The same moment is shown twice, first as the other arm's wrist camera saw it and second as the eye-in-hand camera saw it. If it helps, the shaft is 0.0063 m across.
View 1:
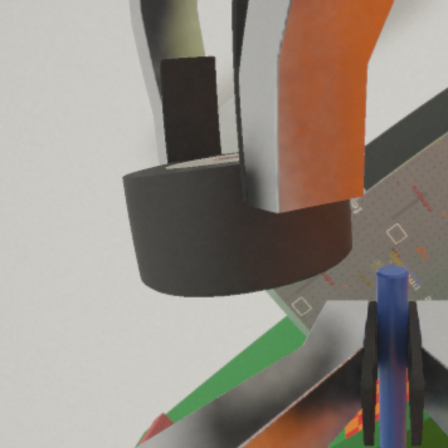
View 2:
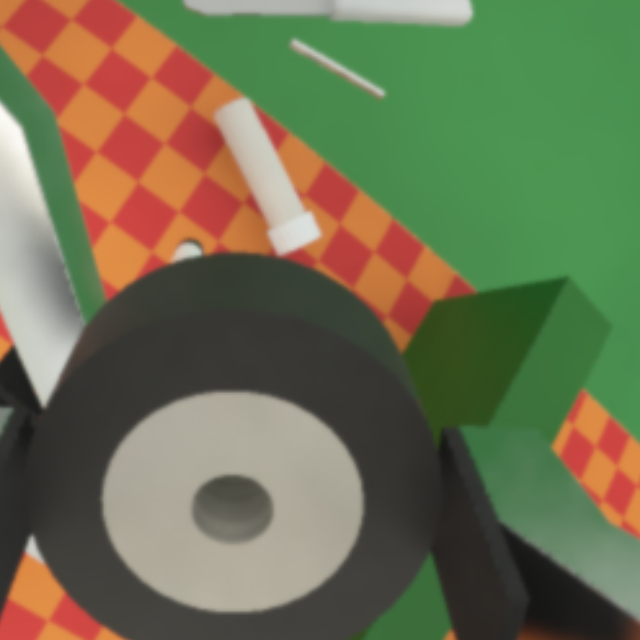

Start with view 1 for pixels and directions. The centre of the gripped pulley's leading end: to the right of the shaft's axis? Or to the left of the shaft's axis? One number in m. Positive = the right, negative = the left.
-0.0284
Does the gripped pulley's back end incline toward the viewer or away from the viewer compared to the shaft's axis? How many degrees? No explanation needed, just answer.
1.5° away
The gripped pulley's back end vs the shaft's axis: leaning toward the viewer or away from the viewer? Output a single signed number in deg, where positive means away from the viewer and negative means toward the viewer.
1.5
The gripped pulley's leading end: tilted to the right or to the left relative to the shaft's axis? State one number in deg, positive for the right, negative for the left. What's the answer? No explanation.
1.0
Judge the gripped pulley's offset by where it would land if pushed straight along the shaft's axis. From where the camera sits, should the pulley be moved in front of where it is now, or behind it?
in front
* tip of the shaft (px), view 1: (392, 270)
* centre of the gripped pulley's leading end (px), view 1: (245, 256)
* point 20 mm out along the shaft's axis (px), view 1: (391, 166)
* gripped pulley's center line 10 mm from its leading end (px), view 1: (239, 207)
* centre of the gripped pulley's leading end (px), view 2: (236, 421)
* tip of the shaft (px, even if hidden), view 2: (89, 542)
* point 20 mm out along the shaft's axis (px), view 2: (58, 636)
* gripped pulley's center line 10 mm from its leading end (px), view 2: (234, 462)
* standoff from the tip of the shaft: 0.0032 m
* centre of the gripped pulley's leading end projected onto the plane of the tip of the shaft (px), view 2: (237, 410)
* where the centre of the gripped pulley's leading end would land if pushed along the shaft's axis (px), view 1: (247, 271)
